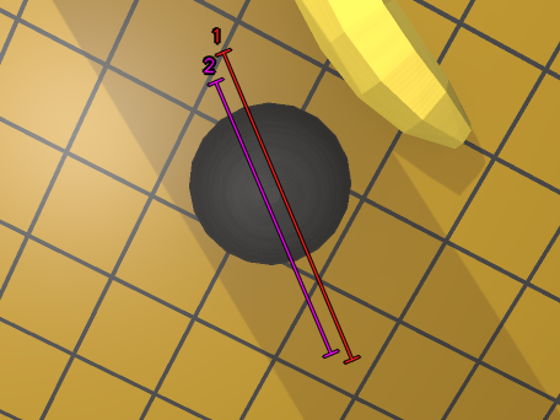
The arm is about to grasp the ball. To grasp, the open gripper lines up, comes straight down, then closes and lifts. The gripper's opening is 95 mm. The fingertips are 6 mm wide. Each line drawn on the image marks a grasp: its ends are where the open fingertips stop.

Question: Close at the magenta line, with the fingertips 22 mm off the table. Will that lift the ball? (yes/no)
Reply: yes
